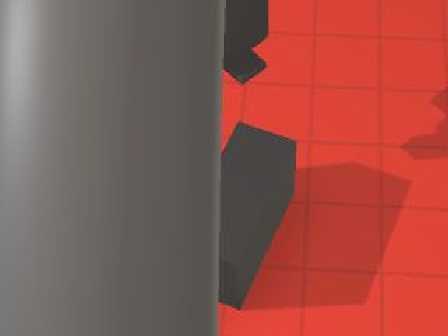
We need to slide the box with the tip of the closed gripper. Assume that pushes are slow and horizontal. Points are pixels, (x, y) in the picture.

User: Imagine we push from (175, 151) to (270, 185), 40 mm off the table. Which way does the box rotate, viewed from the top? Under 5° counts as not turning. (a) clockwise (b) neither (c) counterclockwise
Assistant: a
